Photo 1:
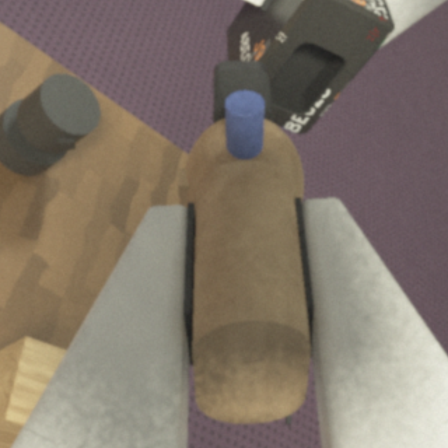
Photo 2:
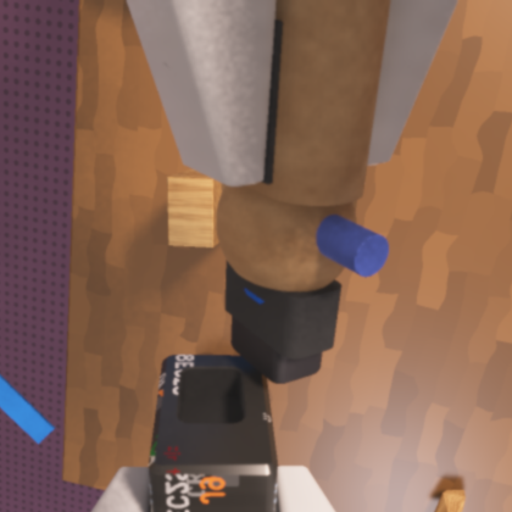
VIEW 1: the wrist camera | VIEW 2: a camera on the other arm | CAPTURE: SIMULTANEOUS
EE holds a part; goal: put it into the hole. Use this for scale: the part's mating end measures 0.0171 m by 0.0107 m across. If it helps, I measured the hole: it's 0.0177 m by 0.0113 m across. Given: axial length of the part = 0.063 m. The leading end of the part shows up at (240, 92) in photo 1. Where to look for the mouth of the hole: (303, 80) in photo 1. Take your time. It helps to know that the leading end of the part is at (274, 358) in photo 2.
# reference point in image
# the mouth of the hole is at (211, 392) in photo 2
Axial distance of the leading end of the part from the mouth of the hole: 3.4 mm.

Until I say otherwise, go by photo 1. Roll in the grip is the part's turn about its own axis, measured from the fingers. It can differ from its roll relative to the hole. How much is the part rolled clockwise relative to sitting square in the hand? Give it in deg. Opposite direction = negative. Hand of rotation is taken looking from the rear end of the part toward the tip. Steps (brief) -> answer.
Across its tip, its midline runs from (215, 92) to (264, 91)
Square in the fingers, that would run from (215, 93) to (264, 91)
So it's rolled about 2° clockwise
Answer: 2

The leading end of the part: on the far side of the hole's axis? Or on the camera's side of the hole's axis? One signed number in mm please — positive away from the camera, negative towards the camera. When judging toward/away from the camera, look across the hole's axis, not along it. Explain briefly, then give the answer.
Photo 1: tip at (240, 92), hole at (303, 80)
Photo 2: tip at (274, 358), hole at (211, 392)
Let g be the gap along the axis, d the offset away from photo 1's camera, and s the offset to the right in photo 1
s ≈ -13.4 mm
In photo 1 it looks 0.3 mm out along the axis: 0.64 g + 0.76 d + 0.05 s = 0.3
In photo 2 it looks 11.8 mm across the axis (right is positive): -0.59 d - 0.81 s = 11.8
Solving: g = 3.4 mm, d = -1.6 mm
Answer: -1.6

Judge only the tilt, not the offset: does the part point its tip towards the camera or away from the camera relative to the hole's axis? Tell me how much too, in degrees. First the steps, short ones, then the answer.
If it were straight, the part would be seen about 40° from end-on
It's seen about 40° from end-on
Its rear end leans 40 - 40 = 0°
Answer: 0°

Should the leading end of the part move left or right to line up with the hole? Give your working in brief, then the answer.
Tip at (240, 92), hole at (303, 80)
Gap along the axis ≈ 3.4 mm
Pushed straight in, it lands at (239, 81)
Its miss has a component of 63.3 px left
Scale that way ≈ 4.74 px/mm
Offset = 63.3 / 4.74 = 13.4 mm
Answer: Right

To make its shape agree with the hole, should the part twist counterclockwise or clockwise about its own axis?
Clockwise

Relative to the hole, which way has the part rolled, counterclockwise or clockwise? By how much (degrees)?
Counterclockwise, 30°
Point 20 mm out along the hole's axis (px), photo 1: (314, 147)
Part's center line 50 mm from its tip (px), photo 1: (248, 299)
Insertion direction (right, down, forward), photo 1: [-0.07, -0.64, 0.77]
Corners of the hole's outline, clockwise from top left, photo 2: (182, 367), (240, 367), (244, 422), (177, 422)
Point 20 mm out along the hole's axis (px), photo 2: (211, 292)
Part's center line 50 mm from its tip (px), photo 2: (297, 66)
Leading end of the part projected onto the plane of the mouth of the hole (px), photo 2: (273, 373)
